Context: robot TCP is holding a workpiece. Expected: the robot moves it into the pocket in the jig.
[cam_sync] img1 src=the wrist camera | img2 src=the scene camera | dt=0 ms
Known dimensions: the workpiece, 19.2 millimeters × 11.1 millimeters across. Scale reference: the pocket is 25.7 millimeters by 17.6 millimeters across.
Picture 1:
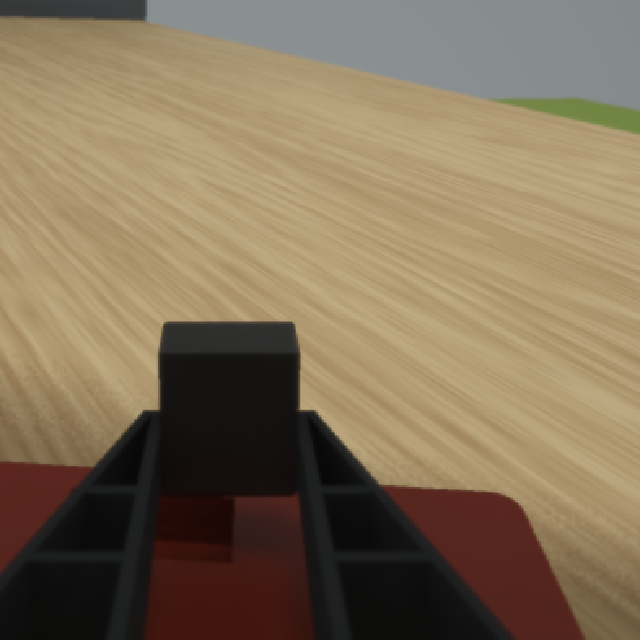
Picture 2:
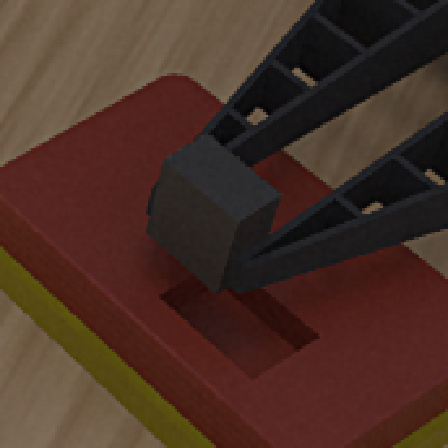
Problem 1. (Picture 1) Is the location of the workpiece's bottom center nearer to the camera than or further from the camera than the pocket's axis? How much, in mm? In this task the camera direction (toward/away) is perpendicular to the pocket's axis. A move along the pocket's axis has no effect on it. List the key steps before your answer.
Picture 1: bottom at (229, 479), pocket at (147, 523)
Picture 2: bottom at (201, 252), pocket at (238, 316)
Let g be the gap along the axis, d the offset away from picture 1's camera, and s the offset to the right in picture 1
s ≈ 11.8 mm
In picture 1 it looks 6.3 mm out along the axis: 0.85 g + 0.53 d - 0.02 s = 6.3
In picture 2 it looks 10.5 mm out along the axis: 0.65 g - 0.63 d + 0.42 s = 10.5
Solving: g = 8.0 mm, d = -0.5 mm
=> Nearer, 0.5 mm
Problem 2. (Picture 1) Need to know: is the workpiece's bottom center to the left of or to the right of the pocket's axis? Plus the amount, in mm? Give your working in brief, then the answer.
Bottom at (229, 479), pocket at (147, 523)
Gap along the axis ≈ 8.1 mm
Pushed straight in, it lands at (226, 528)
Its miss has a component of 79.2 px to the right
Scale that way ≈ 6.74 px/mm
Offset = 79.2 / 6.74 = 11.8 mm
=> Right, 11.8 mm
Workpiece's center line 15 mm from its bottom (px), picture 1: (229, 384)
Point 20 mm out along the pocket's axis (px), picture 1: (151, 399)
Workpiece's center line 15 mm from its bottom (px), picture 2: (215, 201)
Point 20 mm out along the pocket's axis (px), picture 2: (254, 247)
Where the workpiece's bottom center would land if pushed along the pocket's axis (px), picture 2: (195, 279)
